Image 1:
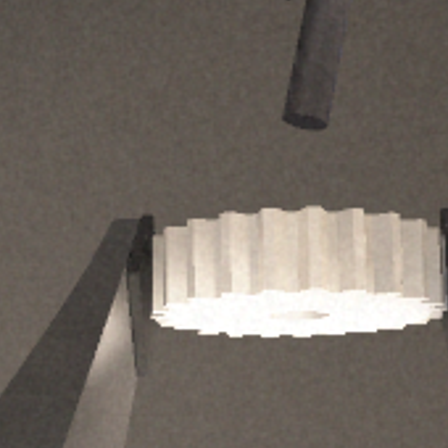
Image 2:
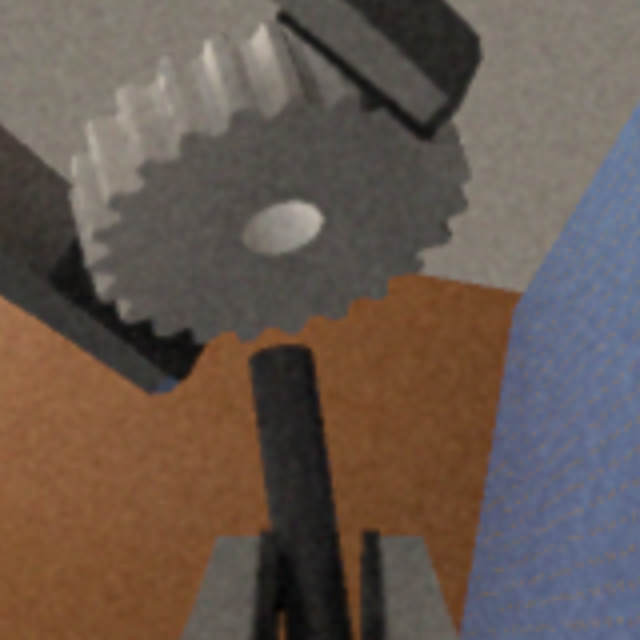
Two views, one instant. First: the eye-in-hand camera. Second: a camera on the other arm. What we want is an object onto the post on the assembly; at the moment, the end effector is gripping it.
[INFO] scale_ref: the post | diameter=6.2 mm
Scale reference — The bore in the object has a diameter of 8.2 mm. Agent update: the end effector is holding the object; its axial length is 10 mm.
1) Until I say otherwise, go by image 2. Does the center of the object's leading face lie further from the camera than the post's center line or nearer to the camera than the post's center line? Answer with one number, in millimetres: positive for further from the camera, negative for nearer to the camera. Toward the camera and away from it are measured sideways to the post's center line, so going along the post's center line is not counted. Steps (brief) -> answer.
Image 2: leading end at (282, 228), post at (281, 357)
Image 1: leading end at (297, 243), post at (304, 122)
Let g be the gap along the axis, d the offset away from image 2's camera, and s the offset to the right in image 2
s ≈ 1.9 mm
In image 2 it looks 12.9 mm out along the axis: 0.92 g - 0.39 d = 12.9
In image 1 it looks 2.1 mm across the axis (right is positive): 0.78 d - 0.63 s = 2.1
Solving: g = 15.8 mm, d = 4.2 mm
Answer: 4.2

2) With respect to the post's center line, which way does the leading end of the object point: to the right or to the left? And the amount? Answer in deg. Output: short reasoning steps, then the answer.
Leading end at (282, 228)
10 mm back along its center line: (258, 154)
If it were straight, that would be at (270, 143)
The difference has a component of 13.3 px to the left
At about 9.7 px/mm, that's 13.3 / 9.7 = 1.4 mm
Its rear end leans asin(1.4 / 10) = 8° that way, so its leading end points to the right
Answer: right, 8 degrees

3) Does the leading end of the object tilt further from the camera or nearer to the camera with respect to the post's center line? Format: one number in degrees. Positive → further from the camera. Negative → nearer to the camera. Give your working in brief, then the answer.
Leading end at (282, 228)
10 mm back along its center line: (258, 154)
If it were straight, that would be at (270, 143)
The difference has a component of 7.3 px further from the camera
At about 4.77 px/mm, that's 7.3 / 4.77 = 1.5 mm
Its rear end leans asin(1.5 / 10) = 9° that way, so its leading end points nearer to the camera
Answer: -9

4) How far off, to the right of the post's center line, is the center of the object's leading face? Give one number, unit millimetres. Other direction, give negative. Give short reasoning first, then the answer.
Leading end at (282, 228), post at (281, 357)
Gap along the axis ≈ 15.8 mm
Pushed straight on, it lands at (302, 371)
Its miss has a component of 19.3 px to the right
Scale that way ≈ 10.42 px/mm
Offset = 19.3 / 10.42 = 1.9 mm
Answer: 1.9
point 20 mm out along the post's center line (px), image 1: (277, 264)
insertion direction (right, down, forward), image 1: [0.18, -0.97, 0.15]
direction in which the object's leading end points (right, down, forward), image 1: [-0.02, -0.99, 0.16]
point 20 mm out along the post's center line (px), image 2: (256, 175)
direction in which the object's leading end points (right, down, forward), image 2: [0.26, 0.89, -0.38]
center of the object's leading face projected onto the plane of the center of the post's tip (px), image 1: (318, 134)

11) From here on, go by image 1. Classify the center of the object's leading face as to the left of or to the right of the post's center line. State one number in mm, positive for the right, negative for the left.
2.1

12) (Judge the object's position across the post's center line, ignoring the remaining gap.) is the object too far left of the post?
no
